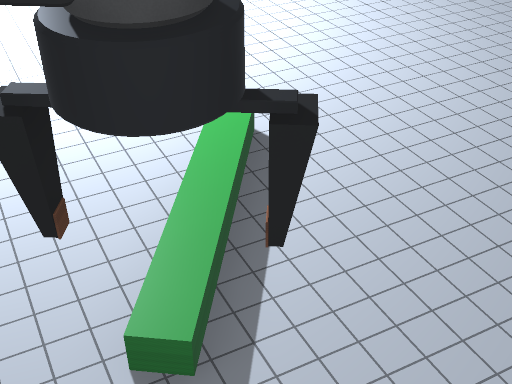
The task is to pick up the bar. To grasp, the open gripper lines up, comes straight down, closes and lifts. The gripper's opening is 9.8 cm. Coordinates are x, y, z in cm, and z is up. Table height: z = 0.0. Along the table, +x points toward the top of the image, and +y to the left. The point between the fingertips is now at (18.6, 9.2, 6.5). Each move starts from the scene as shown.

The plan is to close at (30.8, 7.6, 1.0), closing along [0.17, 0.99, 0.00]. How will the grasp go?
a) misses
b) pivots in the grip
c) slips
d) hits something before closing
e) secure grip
e

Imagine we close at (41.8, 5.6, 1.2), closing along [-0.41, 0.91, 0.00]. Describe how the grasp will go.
A finger catches its edge, and pushes it aside.

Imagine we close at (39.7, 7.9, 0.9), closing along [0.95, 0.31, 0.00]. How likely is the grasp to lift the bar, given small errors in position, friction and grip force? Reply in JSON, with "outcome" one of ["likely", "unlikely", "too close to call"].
{"outcome": "unlikely"}

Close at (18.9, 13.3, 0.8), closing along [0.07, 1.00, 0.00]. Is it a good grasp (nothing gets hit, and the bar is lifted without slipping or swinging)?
No.

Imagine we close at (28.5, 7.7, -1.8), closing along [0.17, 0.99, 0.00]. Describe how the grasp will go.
A finger hits the table on the way in.
